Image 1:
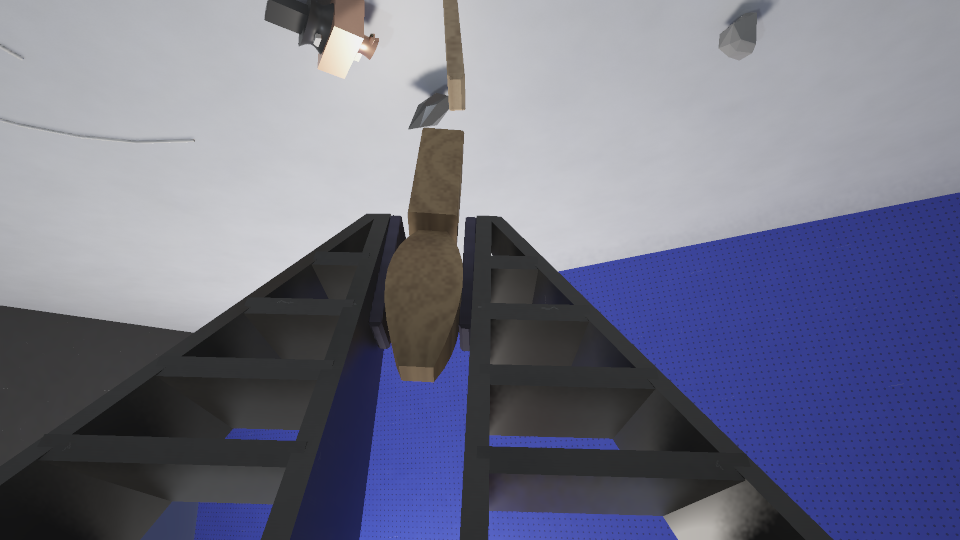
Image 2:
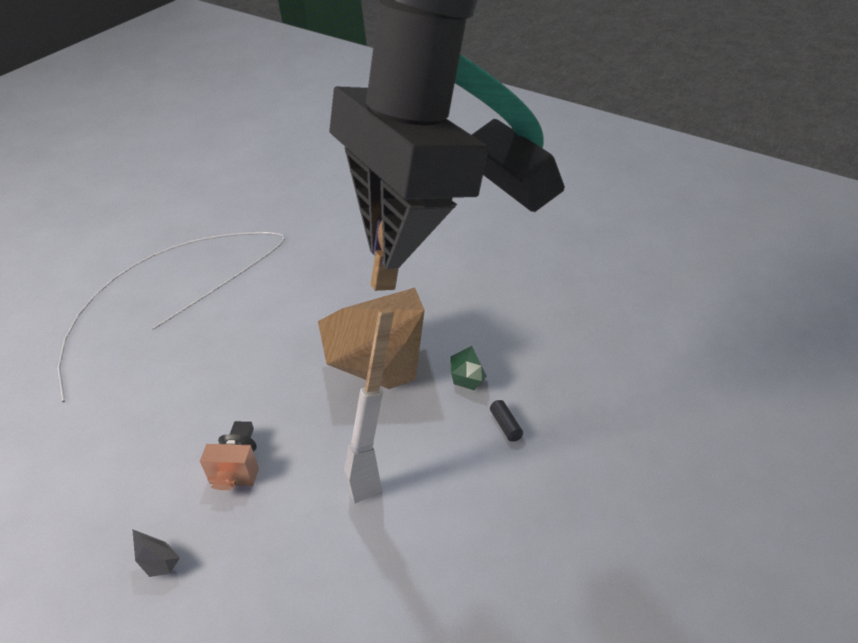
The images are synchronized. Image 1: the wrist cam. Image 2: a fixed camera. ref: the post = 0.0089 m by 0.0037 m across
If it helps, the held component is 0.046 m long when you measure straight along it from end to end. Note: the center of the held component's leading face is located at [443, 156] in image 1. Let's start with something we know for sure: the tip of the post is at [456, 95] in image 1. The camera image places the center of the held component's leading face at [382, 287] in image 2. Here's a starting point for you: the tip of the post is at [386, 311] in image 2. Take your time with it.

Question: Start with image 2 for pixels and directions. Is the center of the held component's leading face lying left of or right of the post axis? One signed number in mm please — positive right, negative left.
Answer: -4.6
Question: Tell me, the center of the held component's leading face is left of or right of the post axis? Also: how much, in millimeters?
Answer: 4.6 mm left
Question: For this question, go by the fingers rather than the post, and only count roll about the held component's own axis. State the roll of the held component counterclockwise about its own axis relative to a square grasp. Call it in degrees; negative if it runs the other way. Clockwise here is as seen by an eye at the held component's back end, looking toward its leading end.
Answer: -3.9
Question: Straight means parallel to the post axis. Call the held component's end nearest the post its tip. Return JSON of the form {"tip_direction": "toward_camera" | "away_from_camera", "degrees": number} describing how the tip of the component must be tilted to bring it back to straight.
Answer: {"tip_direction": "away_from_camera", "degrees": 6.1}
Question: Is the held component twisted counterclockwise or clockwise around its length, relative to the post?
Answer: Clockwise
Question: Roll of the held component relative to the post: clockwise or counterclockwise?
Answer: Clockwise
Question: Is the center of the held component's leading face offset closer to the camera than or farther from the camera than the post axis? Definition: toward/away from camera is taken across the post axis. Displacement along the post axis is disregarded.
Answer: Farther
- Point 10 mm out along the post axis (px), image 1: [459, 124]
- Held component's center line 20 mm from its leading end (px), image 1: [434, 230]
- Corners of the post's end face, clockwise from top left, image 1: [449, 78], [462, 77], [463, 110], [451, 111]
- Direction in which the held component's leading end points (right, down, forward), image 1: [0.03, -0.80, 0.60]
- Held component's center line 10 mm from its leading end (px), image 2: [385, 272]
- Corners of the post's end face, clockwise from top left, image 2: [379, 311], [391, 309], [393, 312], [381, 313]
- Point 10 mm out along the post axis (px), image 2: [389, 297]
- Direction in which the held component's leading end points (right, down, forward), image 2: [-0.16, 0.86, 0.48]
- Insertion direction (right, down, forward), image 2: [-0.18, 0.80, 0.57]
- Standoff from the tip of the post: 15.4 mm
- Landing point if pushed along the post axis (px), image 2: [379, 308]
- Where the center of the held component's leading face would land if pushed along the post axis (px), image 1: [441, 109]
